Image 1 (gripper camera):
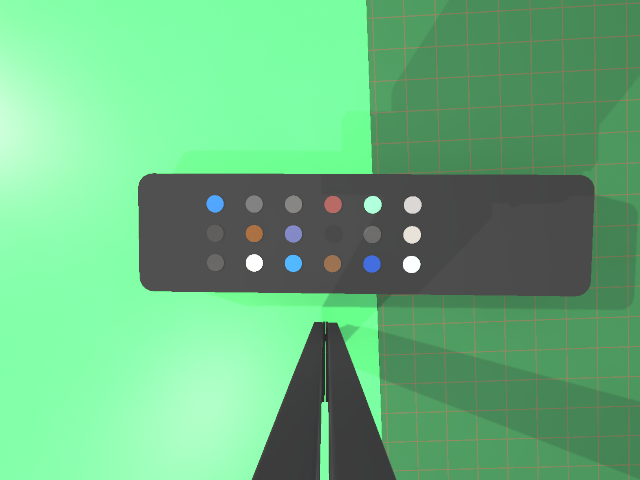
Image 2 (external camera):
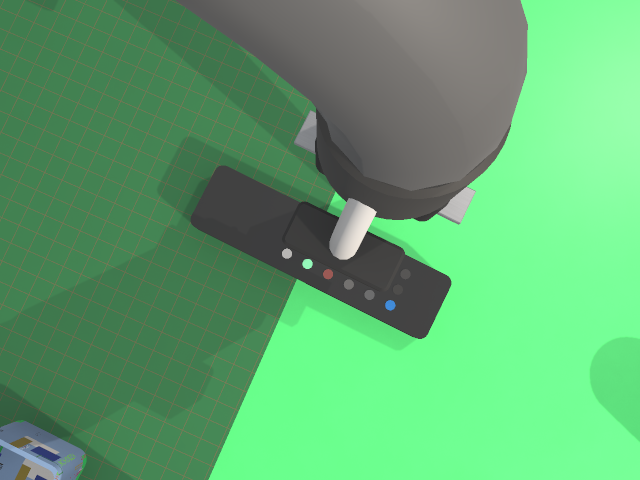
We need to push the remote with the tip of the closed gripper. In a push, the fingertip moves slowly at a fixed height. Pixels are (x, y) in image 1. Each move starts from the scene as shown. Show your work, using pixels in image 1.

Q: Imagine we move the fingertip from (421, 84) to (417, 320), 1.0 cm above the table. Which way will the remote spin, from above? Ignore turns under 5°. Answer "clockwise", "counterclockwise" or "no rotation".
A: Center of mass: (359, 233)
Looking along the push, its line passes 2.6 cm left of the center of mass.
Pushing on the left turns it clockwise.
Answer: clockwise

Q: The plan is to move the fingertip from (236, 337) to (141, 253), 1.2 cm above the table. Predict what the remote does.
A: Center of mass: (359, 233)
Looking along the push, its line passes 7.0 cm left of the center of mass.
Pushing on the left turns it clockwise.
Answer: It slides, and turns clockwise by about 10° (seen from above).

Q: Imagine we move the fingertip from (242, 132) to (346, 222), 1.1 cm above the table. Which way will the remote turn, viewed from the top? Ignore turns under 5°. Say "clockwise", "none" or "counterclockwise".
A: Center of mass: (359, 233)
The line of the push goes through the center of mass.
The fingertip meets that side 50° from head-on, so it slides along it, and the force ends up right of the center of mass.
That turns it counterclockwise.
Answer: counterclockwise

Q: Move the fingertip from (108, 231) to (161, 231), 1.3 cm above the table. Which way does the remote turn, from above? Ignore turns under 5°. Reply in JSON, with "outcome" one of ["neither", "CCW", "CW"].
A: Center of mass: (359, 233)
The line of the push goes through the center of mass.
That leaves almost no lever to turn it.
Answer: {"outcome": "neither"}

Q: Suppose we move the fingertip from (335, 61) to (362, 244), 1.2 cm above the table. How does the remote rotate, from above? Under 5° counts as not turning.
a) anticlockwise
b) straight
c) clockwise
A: Center of mass: (359, 233)
The line of the push goes through the center of mass.
That leaves almost no lever to turn it.
Answer: b

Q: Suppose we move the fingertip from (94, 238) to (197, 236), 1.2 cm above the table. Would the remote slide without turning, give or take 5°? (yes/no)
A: Center of mass: (359, 233)
The line of the push goes through the center of mass.
That leaves almost no lever to turn it.
Answer: yes
